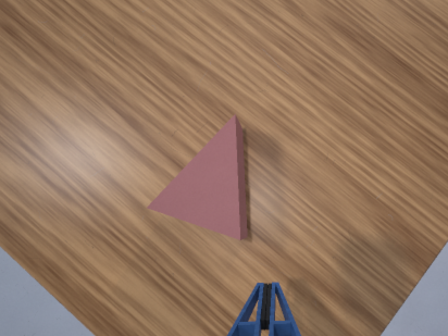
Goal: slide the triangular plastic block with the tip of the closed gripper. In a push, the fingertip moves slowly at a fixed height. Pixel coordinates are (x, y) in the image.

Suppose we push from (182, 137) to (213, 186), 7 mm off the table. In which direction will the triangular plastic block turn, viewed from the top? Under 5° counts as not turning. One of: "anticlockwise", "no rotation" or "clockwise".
no rotation
